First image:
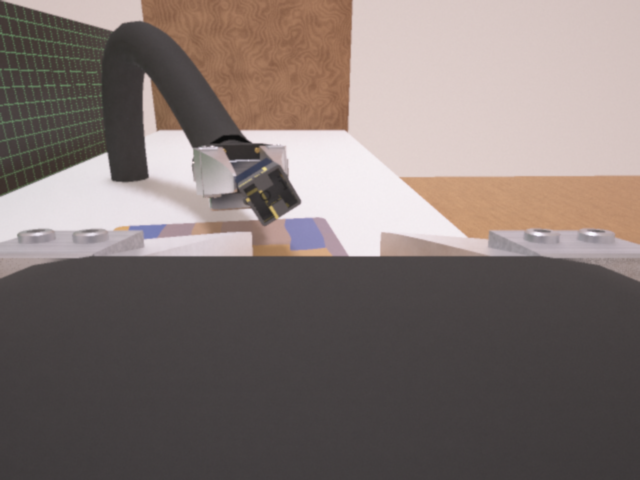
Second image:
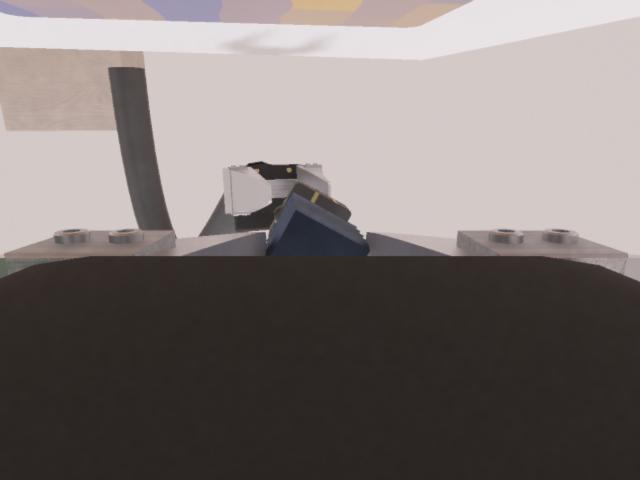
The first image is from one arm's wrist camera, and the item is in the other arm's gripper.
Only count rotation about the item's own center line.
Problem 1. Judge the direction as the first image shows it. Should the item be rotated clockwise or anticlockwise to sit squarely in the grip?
Clockwise
